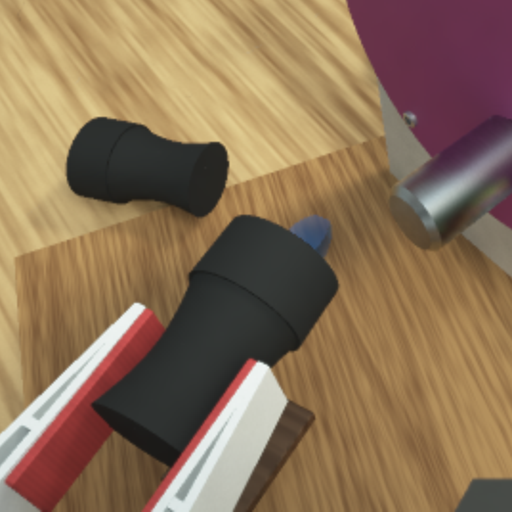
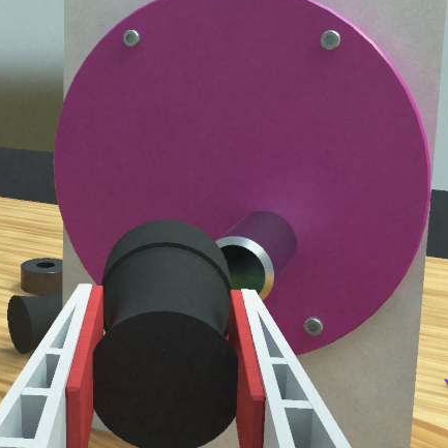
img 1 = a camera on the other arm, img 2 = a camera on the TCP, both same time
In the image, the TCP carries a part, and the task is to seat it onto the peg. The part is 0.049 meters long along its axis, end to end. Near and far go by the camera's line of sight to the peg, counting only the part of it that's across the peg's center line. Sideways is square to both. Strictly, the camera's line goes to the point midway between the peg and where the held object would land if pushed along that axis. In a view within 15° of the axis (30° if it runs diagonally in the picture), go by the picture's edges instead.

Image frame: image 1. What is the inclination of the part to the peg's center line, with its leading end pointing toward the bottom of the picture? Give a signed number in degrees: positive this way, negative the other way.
-19

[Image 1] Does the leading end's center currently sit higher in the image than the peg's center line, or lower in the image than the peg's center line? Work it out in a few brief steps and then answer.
Leading end at (285, 255), peg at (409, 222)
Gap along the axis ≈ 30.5 mm
Pushed straight on, it lands at (383, 186)
Its miss has a component of 44.7 px toward the top of the picture
Scale that way ≈ 3.82 px/mm
Offset = 44.7 / 3.82 = 11.7 mm
Answer: higher

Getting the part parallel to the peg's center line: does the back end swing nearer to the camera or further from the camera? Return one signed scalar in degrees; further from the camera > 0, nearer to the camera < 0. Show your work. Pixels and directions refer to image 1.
If it were straight, the part would be seen about 77° from end-on
It's seen about 70° from end-on
Its back end leans 77 - 70 = 7° nearer to the camera, so its leading end points further from the camera
Answer: 7
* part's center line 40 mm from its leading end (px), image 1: (176, 404)
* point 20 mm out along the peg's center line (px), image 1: (347, 269)
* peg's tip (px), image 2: (235, 273)
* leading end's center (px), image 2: (166, 278)
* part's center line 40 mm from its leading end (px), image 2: (164, 359)
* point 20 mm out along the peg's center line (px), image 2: (215, 295)
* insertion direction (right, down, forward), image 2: [0.43, -0.13, 0.89]
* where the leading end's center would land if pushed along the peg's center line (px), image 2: (202, 248)

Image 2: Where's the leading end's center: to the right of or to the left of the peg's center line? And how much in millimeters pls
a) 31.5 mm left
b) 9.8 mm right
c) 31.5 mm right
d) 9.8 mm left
d

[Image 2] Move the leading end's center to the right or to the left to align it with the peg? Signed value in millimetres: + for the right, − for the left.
9.8
